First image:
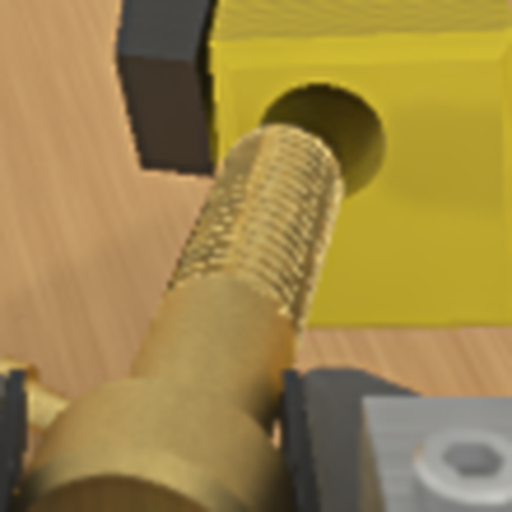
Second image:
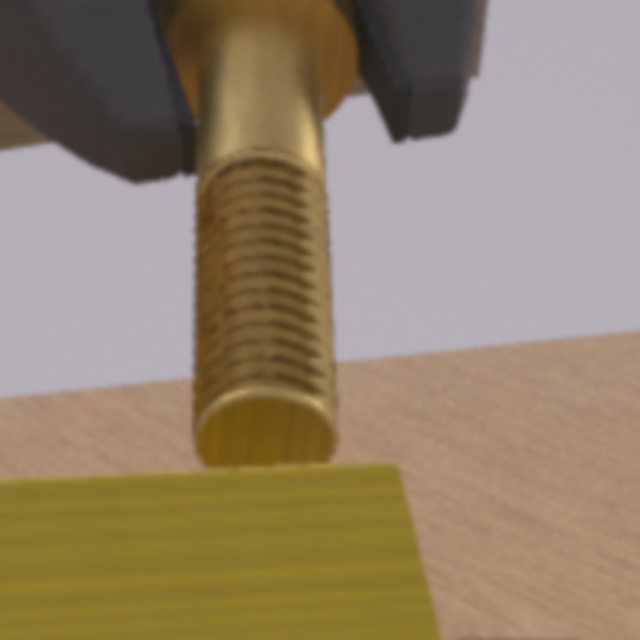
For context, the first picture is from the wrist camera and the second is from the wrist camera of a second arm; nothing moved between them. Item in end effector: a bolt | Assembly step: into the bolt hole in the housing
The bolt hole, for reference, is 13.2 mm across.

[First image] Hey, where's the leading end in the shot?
(282, 179)

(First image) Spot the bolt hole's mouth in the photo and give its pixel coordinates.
(320, 143)

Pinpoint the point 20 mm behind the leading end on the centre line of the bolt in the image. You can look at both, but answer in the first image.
(243, 285)

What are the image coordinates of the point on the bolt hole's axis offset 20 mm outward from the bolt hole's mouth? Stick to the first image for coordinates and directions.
(318, 240)

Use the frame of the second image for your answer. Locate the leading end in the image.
(265, 444)

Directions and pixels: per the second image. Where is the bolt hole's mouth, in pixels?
(237, 542)

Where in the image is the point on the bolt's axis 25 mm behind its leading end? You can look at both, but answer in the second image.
(262, 230)

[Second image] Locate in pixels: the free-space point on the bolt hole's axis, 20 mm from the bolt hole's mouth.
(204, 355)

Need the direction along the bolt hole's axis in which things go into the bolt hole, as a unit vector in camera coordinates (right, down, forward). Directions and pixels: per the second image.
[0.16, 0.80, -0.58]

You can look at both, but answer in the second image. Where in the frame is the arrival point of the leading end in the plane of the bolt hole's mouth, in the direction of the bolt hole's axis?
(283, 534)

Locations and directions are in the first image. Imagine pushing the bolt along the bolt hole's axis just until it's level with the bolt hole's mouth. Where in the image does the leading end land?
(285, 137)

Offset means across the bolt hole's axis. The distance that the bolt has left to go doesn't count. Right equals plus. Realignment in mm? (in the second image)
-4 mm

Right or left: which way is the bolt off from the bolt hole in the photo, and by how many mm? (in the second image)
Right, 4 mm
